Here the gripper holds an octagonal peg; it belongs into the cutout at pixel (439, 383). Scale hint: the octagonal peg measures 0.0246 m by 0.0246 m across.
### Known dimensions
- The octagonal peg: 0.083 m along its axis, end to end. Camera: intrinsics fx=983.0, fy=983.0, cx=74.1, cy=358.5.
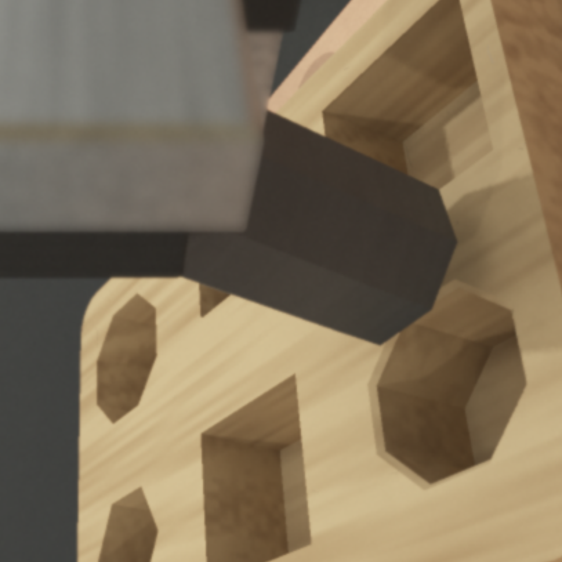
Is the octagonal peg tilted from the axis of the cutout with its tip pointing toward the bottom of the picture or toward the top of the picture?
down
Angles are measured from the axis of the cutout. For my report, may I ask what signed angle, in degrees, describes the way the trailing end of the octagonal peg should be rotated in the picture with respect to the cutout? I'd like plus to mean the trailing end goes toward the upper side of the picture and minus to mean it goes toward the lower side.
-3°
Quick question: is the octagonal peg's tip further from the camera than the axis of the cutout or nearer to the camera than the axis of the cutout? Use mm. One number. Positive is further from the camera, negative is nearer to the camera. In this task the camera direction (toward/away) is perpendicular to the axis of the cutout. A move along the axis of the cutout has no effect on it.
8.6
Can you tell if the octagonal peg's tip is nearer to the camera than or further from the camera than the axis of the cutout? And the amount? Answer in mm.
8.6 mm further
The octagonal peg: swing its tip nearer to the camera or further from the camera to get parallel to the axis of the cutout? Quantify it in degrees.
4° nearer
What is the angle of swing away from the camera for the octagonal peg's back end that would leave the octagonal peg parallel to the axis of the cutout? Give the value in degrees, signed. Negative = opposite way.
4
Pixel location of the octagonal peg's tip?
[391, 265]
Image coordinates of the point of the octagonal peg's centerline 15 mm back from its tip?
[319, 236]
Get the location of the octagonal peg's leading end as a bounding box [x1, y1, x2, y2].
[337, 195, 453, 337]
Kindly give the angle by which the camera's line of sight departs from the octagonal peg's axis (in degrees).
48
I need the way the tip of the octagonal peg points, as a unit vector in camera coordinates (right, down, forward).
[0.86, 0.24, 0.45]
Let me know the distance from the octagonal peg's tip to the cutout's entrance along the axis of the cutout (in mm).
8.7
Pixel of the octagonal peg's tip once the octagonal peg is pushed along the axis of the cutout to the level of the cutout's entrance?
[434, 279]
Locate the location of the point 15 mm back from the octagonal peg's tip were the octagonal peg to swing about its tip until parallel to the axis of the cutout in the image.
[313, 240]
